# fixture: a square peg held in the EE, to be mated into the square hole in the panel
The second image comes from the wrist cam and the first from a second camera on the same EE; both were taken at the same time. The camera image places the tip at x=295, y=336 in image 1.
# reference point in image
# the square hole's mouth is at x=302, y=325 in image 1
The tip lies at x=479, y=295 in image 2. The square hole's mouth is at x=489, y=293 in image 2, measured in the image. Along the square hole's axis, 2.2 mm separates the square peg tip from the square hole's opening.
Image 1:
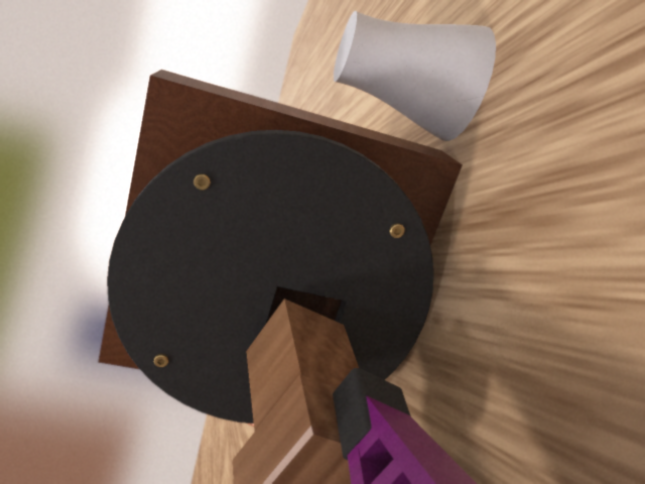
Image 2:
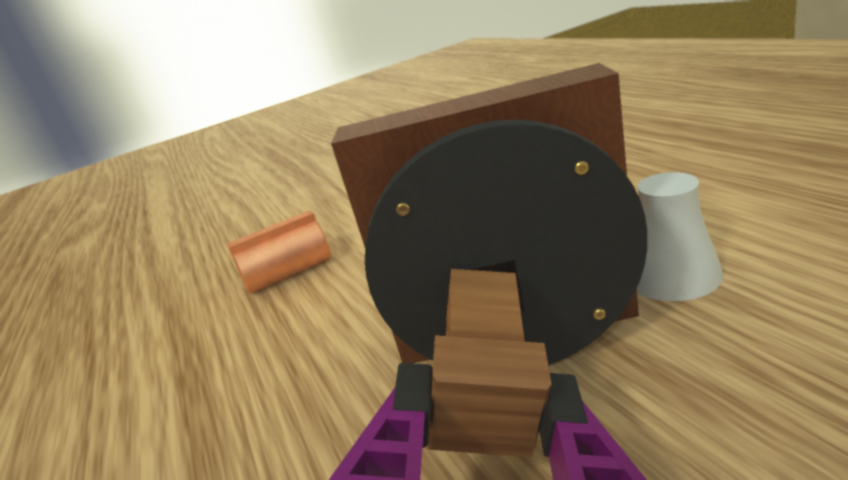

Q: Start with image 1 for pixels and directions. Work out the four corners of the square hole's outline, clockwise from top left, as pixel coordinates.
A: x=277, y=287, x=346, y=301, x=326, y=360, x=259, y=348
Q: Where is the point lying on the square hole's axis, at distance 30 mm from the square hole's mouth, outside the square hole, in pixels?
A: x=312, y=386
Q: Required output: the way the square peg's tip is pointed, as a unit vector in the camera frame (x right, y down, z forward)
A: [-0.19, -0.49, 0.85]
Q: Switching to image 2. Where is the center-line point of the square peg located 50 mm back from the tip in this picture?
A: x=485, y=412
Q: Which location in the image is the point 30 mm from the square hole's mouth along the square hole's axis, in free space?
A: x=501, y=346
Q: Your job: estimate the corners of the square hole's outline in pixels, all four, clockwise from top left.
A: x=452, y=274, x=514, y=260, x=524, y=312, x=465, y=325
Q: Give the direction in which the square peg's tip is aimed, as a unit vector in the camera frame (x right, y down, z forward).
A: [0.05, -0.56, 0.83]
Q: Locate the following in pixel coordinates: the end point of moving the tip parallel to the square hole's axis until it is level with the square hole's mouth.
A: x=479, y=291
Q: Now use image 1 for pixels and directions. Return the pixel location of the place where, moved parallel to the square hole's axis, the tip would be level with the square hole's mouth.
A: x=294, y=333
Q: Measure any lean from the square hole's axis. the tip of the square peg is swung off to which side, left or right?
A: left
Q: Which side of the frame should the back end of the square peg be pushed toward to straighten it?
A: Left
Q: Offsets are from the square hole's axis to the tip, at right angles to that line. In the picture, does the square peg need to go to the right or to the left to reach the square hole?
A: It needs to go to the right.
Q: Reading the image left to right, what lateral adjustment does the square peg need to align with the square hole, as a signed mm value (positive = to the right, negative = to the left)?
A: +2.9 mm
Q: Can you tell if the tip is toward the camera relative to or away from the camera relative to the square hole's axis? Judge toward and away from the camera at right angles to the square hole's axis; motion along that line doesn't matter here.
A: Away
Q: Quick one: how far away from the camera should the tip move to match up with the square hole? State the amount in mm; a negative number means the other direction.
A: -2.3
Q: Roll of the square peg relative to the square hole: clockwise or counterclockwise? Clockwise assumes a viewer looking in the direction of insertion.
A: Clockwise
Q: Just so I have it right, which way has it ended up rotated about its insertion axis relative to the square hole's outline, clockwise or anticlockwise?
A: Clockwise
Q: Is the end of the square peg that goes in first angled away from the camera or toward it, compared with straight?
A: toward
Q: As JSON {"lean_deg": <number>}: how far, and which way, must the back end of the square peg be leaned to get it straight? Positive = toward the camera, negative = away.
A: {"lean_deg": 8}
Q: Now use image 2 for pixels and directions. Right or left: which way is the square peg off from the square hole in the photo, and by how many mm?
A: Left, 3.3 mm
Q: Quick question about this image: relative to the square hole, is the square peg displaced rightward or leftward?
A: It's displaced leftward.
